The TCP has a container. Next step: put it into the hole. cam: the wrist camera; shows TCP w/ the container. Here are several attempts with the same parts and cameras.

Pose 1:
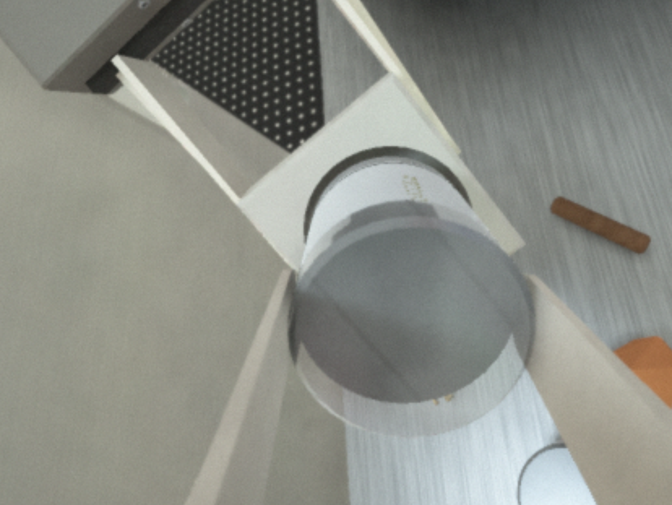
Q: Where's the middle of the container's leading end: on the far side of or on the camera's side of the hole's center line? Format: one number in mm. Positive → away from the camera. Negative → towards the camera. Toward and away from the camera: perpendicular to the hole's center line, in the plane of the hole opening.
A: 0.0
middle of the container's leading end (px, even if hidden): (388, 231)
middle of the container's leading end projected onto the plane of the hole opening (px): (388, 230)

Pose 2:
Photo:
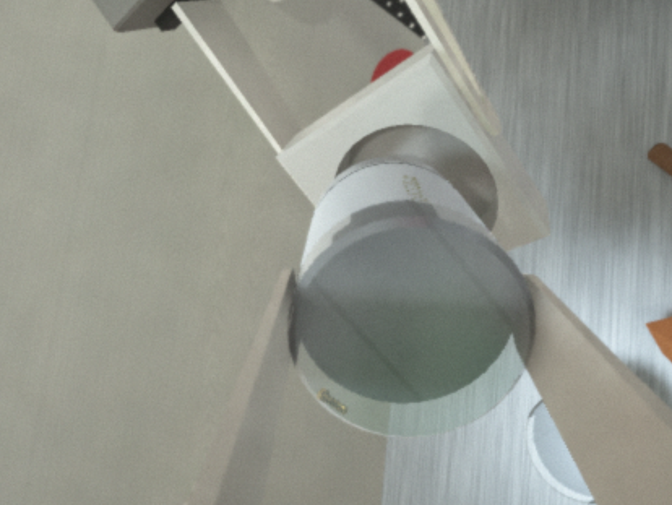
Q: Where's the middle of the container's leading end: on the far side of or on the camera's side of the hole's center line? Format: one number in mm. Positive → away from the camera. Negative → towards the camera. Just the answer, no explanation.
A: 6.8
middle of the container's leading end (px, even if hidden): (388, 231)
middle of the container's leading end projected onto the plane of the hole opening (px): (396, 211)

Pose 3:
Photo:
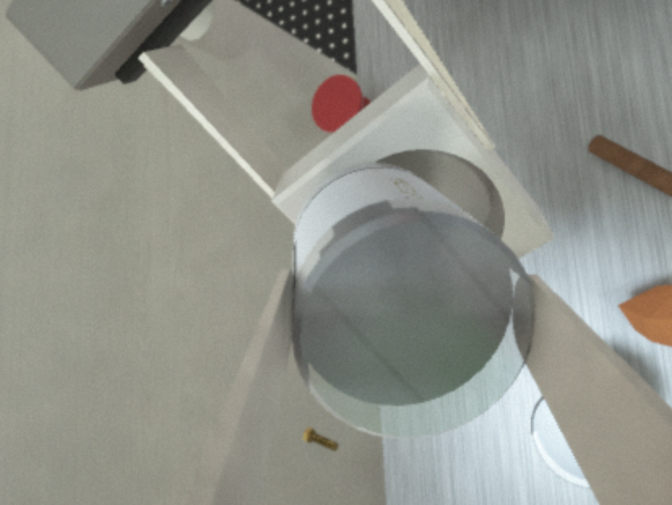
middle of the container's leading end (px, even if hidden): (371, 238)
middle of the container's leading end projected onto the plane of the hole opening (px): (371, 226)
